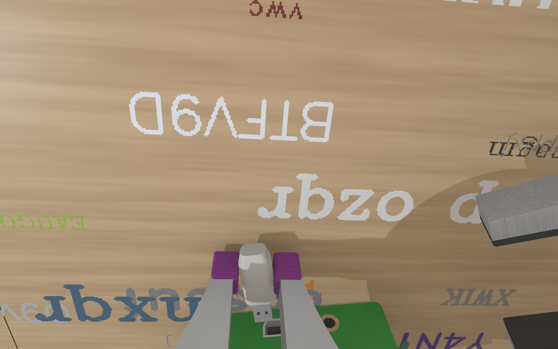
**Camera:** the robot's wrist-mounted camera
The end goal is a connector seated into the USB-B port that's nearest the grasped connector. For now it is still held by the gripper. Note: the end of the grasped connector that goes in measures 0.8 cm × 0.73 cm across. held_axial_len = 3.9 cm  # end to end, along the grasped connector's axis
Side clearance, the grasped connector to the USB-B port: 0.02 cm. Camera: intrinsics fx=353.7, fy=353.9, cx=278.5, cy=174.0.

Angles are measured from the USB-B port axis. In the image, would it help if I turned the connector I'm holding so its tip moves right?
No
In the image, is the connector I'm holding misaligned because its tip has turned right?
Yes
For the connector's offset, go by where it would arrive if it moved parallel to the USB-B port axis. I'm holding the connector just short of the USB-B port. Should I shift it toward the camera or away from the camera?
I should shift it toward the camera.
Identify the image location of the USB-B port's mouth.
(273,327)
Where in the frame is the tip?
(263,315)
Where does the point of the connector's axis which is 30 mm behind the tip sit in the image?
(255,266)
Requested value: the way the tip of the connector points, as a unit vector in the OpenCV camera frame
[0.09, 0.87, 0.48]
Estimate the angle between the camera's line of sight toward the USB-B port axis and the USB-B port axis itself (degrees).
38°
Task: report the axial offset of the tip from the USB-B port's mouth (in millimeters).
8 mm
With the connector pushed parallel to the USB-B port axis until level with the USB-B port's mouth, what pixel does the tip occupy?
(265,326)
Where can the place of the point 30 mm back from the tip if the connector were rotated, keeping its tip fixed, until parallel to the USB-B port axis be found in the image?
(258,266)
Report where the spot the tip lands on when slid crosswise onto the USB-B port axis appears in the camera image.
(272,315)
